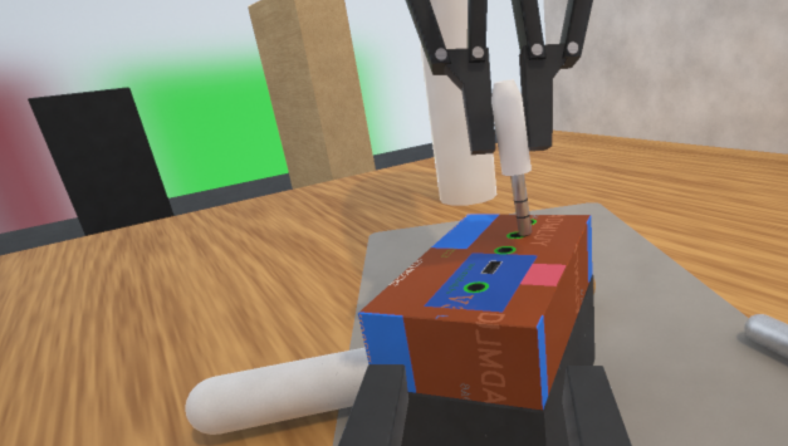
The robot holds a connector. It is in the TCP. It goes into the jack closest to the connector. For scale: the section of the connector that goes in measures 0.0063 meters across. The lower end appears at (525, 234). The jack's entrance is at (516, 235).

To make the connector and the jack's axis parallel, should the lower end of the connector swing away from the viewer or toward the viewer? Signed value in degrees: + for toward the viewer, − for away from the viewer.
1
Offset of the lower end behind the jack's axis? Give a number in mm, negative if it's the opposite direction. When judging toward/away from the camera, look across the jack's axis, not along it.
-1.0
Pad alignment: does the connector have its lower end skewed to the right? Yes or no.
Yes
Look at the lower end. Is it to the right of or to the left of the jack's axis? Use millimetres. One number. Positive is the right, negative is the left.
4.1
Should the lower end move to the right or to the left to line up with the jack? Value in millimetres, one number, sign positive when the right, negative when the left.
-4.1
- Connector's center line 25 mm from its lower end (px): (518, 182)
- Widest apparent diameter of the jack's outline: 15 px
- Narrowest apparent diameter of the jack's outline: 5 px
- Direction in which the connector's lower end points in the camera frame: [0.16, 0.90, 0.40]
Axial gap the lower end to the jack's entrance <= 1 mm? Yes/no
Yes
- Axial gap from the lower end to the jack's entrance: 0.3 mm
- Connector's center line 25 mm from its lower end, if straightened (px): (521, 181)
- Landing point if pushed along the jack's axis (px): (525, 235)
